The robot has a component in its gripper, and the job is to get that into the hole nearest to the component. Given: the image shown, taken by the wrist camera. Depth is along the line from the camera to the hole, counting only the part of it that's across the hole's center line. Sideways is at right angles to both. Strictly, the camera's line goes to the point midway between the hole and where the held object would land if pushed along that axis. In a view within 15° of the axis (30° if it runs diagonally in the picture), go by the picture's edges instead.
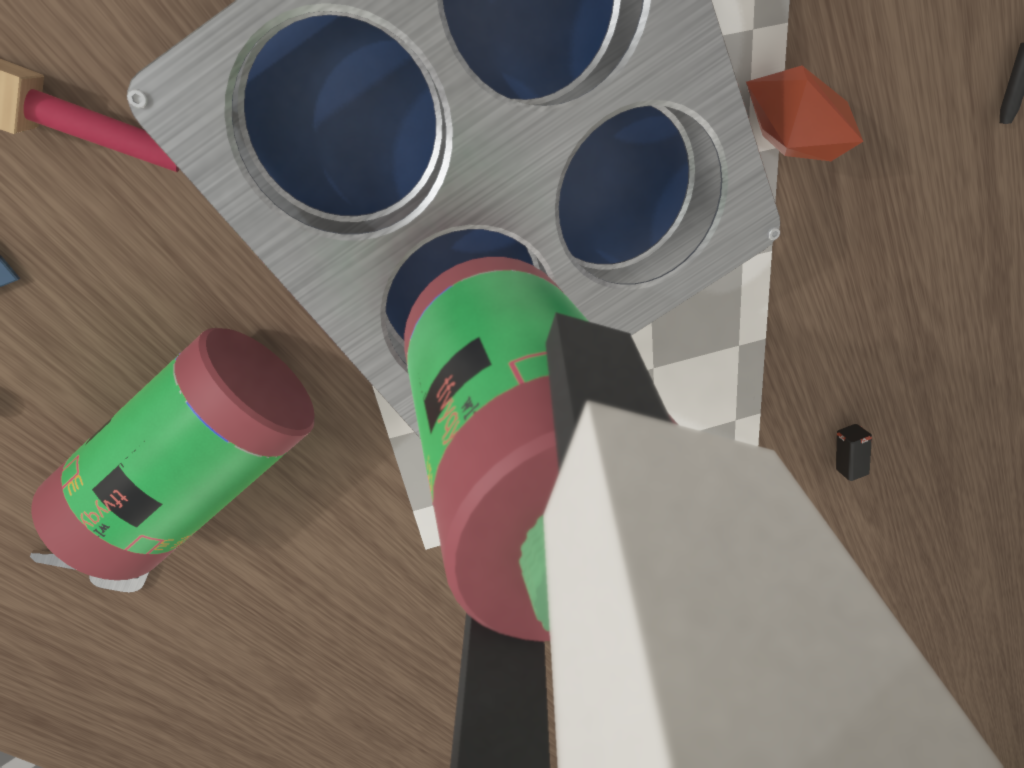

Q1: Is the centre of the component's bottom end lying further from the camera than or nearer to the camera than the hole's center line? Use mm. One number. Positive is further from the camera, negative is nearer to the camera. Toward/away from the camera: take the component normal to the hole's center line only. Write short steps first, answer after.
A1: Leading end at (489, 338), hole at (472, 315)
Gap along the axis ≈ 32.1 mm
Pushed straight in, it lands at (474, 306)
Its miss has a component of 6.7 px nearer to the camera
Scale that way ≈ 2.17 px/mm
Offset = 6.7 / 2.17 = 3.1 mm
Answer: -3.1

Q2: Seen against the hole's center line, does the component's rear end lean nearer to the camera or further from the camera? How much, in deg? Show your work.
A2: Leading end at (489, 338)
50 mm back along its center line: (521, 404)
If it were straight, that would be at (521, 404)
The difference has a component of 0.4 px nearer to the camera
At about 2.69 px/mm, that's 0.4 / 2.69 = 0.1 mm
Its rear end leans asin(0.1 / 50) = 0° that way
Answer: 0°

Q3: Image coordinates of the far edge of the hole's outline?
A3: (504, 380)

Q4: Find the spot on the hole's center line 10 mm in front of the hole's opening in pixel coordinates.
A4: (476, 324)

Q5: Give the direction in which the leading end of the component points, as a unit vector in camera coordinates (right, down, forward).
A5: [-0.23, -0.48, 0.85]
